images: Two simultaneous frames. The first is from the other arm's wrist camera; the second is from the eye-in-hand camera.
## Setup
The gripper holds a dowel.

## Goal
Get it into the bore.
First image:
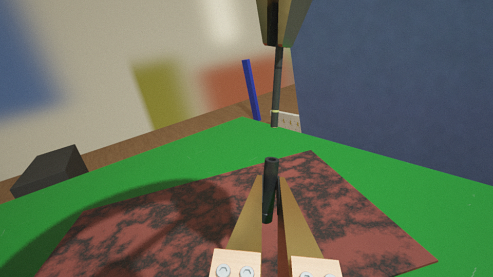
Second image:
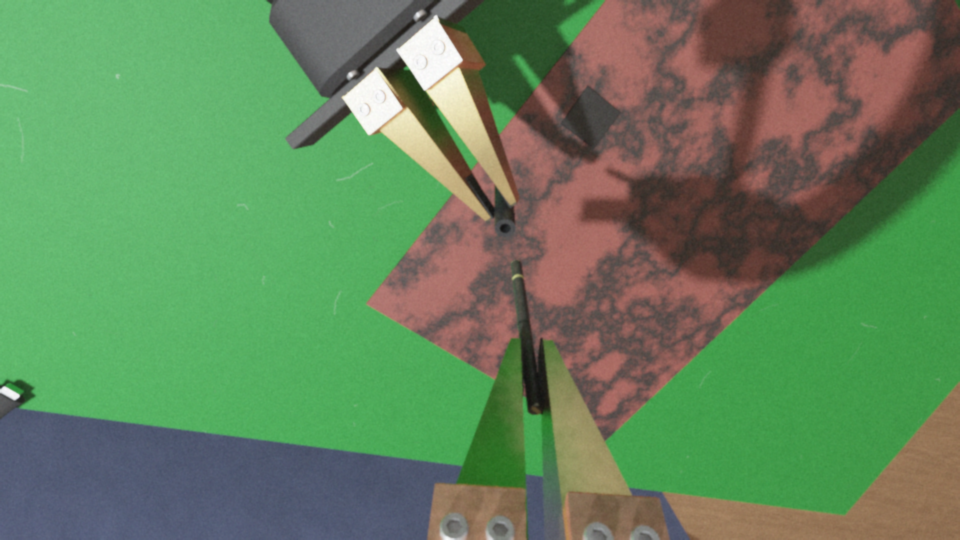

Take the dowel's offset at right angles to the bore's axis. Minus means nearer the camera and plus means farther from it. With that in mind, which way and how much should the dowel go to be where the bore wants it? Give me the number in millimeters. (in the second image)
-4.9 mm
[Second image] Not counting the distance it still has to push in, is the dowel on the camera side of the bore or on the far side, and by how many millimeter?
On the far side, 4.9 mm.
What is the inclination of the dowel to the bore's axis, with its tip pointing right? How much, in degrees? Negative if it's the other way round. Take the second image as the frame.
-2
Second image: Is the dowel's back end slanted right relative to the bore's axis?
Yes
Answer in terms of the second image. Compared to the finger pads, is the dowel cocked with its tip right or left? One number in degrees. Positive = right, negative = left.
-4
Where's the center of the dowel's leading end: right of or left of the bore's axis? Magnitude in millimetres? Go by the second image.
3.6 mm right
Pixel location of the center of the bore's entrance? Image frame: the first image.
[272, 159]
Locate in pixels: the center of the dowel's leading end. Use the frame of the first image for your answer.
[273, 127]
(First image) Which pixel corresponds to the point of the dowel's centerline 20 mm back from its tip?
[276, 91]
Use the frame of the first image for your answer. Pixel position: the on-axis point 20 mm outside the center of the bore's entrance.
[275, 125]
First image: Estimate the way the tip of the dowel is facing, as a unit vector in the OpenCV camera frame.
[-0.04, 0.96, 0.28]
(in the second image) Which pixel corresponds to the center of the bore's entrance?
[505, 228]
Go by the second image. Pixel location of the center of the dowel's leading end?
[516, 264]
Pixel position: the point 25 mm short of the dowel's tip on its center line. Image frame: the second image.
[522, 309]
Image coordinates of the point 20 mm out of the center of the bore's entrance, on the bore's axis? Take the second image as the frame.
[506, 258]
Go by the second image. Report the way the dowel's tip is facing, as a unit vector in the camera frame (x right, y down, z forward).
[-0.02, -0.61, 0.79]
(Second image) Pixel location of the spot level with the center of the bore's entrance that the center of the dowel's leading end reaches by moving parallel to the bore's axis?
[514, 238]
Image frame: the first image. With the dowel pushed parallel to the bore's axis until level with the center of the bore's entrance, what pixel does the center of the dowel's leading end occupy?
[270, 155]
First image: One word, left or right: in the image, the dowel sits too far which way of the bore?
left
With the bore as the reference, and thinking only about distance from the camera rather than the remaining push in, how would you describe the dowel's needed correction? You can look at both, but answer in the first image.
Closer to the camera
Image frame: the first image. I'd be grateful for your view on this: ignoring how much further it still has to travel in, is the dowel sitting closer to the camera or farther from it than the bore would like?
farther
